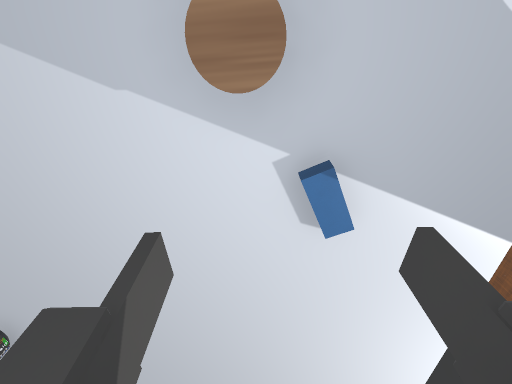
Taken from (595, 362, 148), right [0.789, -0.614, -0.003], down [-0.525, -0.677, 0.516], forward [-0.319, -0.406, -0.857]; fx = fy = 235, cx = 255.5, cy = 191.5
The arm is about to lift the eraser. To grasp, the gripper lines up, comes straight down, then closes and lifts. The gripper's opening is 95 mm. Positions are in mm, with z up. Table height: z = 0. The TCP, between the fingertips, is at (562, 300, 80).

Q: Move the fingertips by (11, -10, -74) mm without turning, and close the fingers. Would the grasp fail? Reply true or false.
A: true

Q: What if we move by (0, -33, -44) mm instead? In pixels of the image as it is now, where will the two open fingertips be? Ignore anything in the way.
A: (231, 231) and (386, 228)

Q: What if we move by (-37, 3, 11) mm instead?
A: (90, 311) and (326, 307)

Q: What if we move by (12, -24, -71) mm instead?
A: (240, 189) and (380, 186)

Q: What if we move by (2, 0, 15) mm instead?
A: (157, 284) and (437, 280)

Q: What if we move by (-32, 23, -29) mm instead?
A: (109, 214) and (296, 210)

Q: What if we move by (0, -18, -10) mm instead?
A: (204, 260) and (408, 257)
